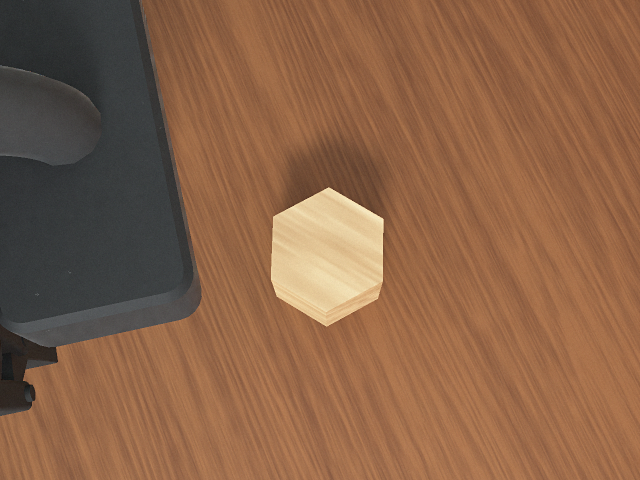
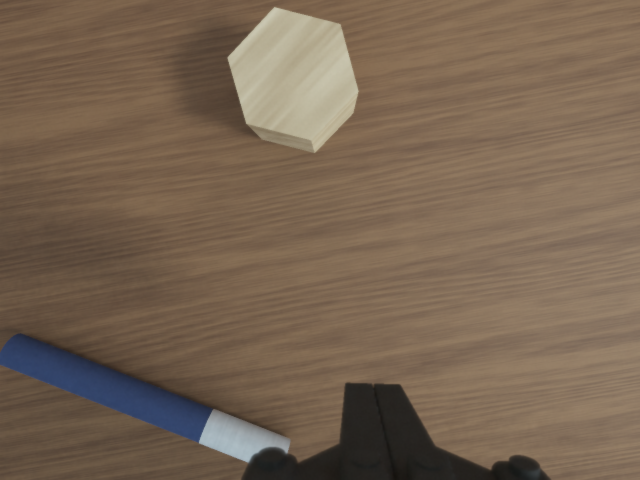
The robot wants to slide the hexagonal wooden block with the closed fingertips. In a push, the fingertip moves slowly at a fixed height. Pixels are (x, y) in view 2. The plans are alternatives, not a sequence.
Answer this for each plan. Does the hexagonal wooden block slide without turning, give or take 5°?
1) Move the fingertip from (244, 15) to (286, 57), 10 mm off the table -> No
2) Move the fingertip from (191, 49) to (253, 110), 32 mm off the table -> No
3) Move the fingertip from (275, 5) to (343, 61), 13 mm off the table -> No
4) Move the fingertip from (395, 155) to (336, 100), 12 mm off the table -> No
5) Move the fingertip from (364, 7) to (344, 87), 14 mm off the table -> No
